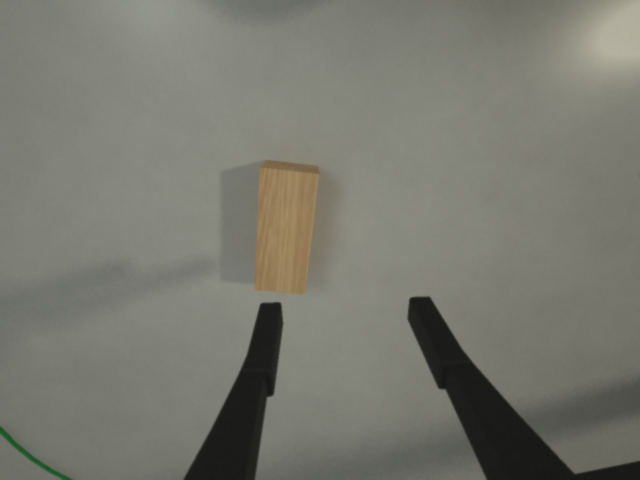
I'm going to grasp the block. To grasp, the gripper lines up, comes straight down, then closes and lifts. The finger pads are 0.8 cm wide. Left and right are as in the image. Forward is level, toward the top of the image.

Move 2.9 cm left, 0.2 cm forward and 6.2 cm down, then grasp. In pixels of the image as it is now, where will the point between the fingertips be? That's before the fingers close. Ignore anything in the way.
(284, 241)

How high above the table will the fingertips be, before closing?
3.6 cm

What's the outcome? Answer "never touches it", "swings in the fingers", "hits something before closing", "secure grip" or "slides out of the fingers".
never touches it
